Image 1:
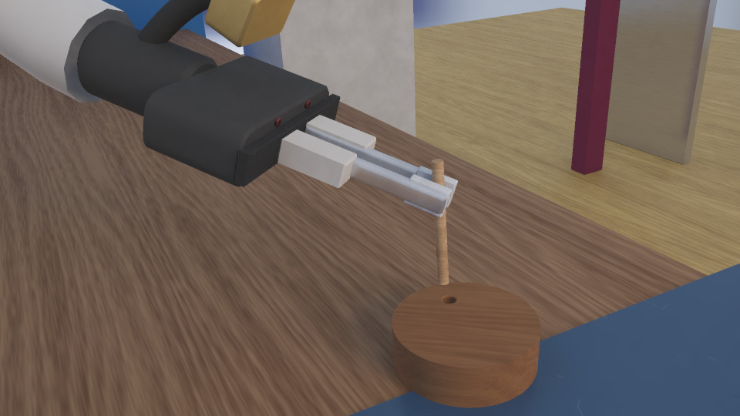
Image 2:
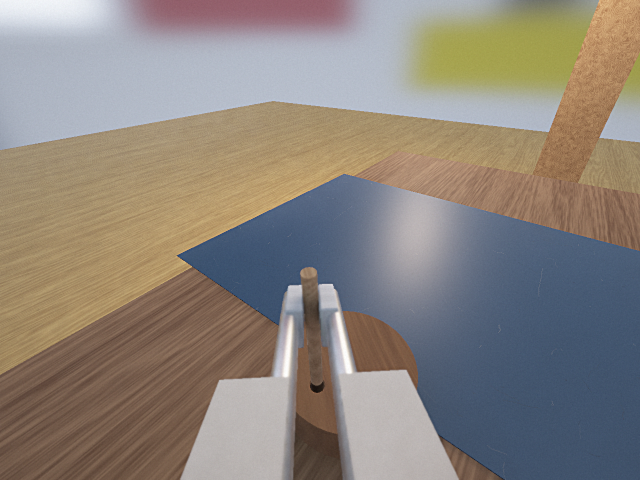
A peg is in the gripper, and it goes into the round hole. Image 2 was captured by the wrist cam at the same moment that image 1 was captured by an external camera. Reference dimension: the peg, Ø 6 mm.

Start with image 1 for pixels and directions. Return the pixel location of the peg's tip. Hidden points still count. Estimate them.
[443, 282]
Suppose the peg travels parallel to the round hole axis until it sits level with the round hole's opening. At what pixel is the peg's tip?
[443, 298]
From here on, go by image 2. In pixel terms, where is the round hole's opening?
[317, 385]
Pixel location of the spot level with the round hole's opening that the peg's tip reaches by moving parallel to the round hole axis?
[317, 391]
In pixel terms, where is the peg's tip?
[316, 379]
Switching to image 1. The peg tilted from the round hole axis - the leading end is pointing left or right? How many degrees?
right, 2°
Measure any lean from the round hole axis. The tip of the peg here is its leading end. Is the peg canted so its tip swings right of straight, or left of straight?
Right
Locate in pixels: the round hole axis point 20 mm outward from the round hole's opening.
[449, 267]
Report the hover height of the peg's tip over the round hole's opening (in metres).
0.0101 m
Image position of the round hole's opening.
[449, 299]
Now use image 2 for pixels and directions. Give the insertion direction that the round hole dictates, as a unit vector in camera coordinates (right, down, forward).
[0.01, 0.84, 0.54]
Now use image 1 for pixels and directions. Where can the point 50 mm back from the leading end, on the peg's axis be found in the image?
[439, 196]
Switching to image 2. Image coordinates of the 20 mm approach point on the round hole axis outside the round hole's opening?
[316, 360]
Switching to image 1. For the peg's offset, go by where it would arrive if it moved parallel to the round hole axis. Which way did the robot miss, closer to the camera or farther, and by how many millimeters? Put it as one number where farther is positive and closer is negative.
+1.0 mm
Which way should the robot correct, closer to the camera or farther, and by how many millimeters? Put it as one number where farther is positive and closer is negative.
-1.0 mm
